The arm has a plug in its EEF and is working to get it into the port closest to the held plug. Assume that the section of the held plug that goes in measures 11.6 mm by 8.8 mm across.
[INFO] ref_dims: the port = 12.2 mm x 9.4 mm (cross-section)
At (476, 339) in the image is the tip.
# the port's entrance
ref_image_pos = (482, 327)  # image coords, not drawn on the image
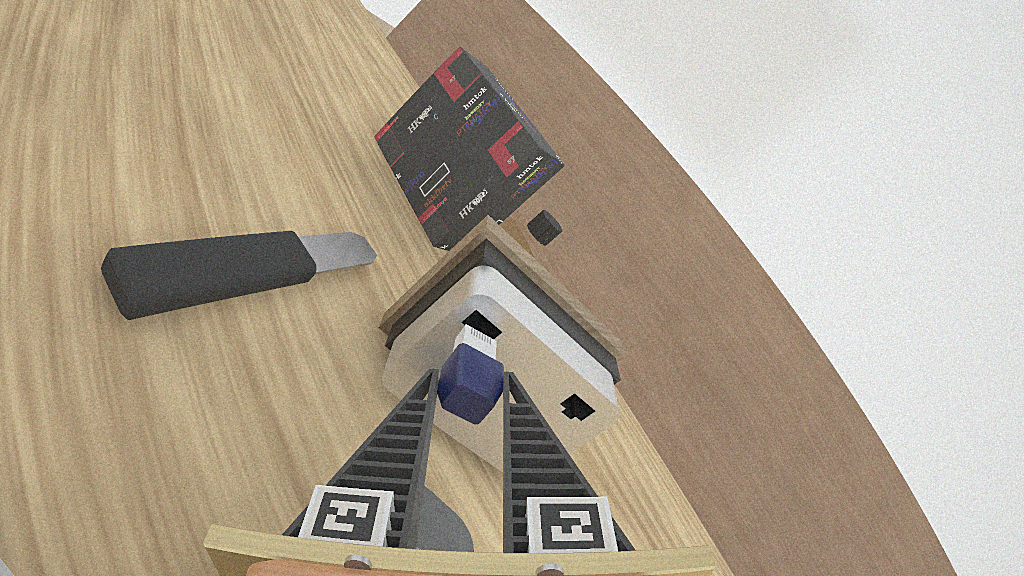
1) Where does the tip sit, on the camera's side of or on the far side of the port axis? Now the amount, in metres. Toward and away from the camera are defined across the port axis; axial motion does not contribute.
Far side, 0.0017 m
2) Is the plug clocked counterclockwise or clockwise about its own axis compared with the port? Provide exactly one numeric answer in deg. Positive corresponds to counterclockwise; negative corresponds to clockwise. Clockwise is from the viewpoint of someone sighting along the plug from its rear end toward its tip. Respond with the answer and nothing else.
12
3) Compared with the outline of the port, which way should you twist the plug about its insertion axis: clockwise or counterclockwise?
Twist it clockwise.
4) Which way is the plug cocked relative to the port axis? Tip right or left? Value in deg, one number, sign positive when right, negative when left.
0
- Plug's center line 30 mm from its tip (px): (468, 399)
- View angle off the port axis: 33°
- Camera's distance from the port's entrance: 18.4 cm
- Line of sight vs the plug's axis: 34°
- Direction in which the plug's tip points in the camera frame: [0.01, -0.48, 0.88]
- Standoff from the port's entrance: 0.0050 m
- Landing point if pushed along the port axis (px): (477, 330)
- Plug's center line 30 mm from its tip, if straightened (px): (468, 399)
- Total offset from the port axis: 0.0022 m
